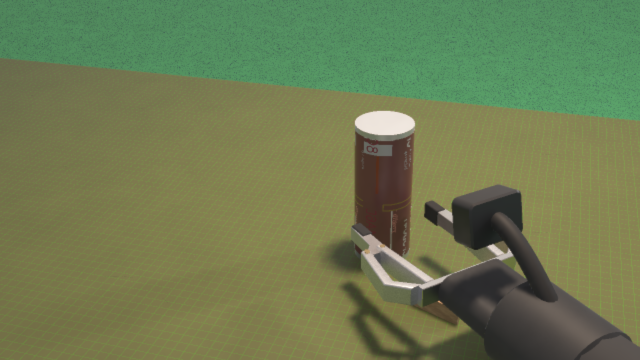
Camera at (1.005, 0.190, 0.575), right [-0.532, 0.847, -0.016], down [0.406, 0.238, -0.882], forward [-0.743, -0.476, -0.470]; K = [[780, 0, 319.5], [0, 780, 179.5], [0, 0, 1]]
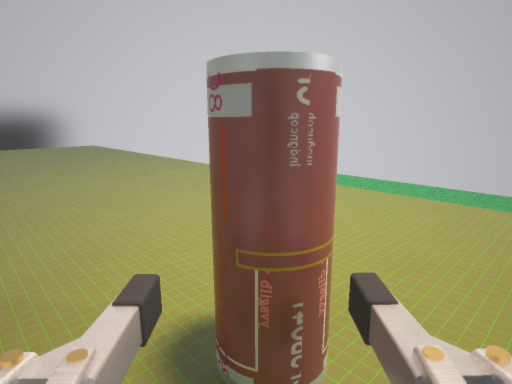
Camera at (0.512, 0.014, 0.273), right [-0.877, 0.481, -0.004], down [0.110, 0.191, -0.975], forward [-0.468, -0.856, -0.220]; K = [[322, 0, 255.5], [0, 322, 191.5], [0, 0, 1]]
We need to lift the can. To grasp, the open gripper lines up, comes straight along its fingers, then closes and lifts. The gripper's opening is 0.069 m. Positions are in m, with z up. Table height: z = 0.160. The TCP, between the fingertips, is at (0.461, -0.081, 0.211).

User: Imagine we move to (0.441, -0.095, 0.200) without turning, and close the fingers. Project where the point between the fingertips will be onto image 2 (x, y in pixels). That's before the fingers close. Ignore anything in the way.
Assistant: (279, 288)

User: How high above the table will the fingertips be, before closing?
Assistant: 0.040 m

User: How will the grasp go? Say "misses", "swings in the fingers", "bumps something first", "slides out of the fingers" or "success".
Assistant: success
